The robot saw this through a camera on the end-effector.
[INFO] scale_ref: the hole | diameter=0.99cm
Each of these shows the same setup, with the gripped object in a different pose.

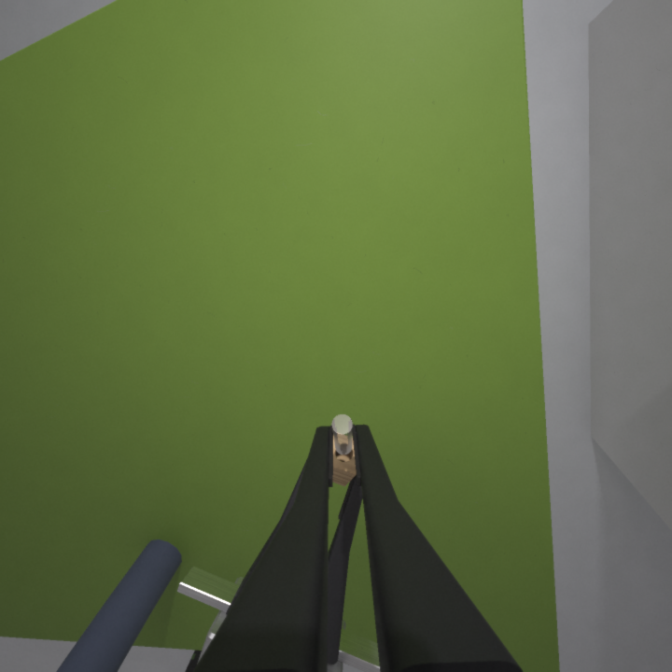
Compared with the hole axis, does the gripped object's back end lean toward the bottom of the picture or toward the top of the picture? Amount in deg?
3.5° up
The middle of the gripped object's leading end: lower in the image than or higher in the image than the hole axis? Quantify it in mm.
1 mm higher
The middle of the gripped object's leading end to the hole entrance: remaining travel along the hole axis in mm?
Can't tell exactly from nearly end-on: probably 0 to 17 mm. A side view would settle it.

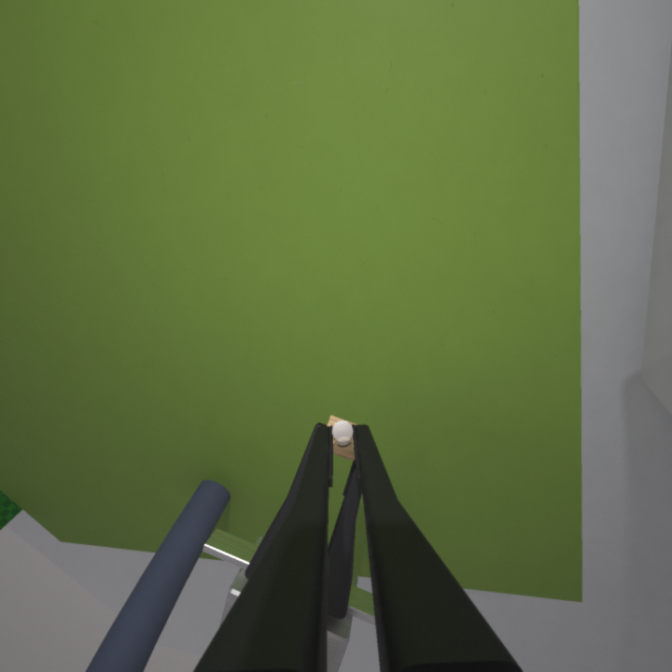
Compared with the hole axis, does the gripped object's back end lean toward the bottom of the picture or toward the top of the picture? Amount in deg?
0.0°
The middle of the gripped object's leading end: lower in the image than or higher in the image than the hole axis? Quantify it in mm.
0 mm
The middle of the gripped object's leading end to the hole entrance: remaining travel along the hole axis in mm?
Can't tell exactly from nearly end-on: probably 0 to 10 mm. A side view would settle it.

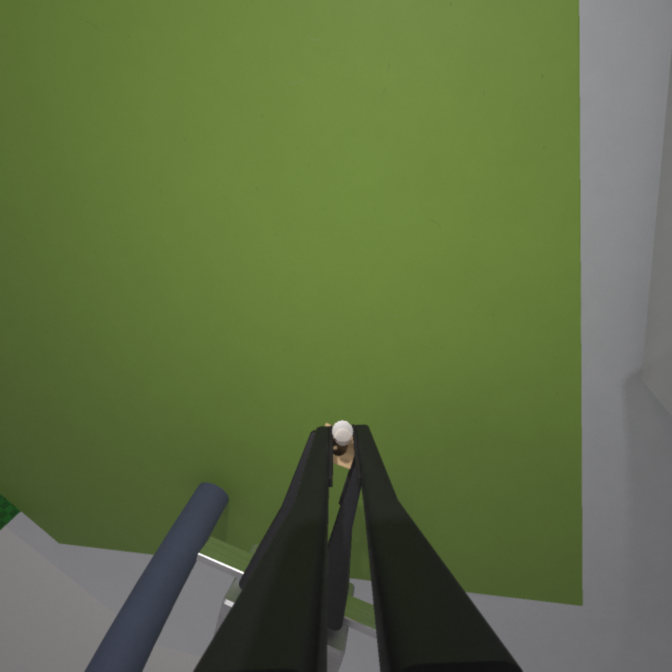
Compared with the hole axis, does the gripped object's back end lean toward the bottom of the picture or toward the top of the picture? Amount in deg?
0.0°
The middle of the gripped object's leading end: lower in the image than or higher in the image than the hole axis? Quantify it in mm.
5 mm higher
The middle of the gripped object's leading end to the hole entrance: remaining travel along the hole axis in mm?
Can't tell exactly from nearly end-on: probably 0 to 7 mm. A side view would settle it.
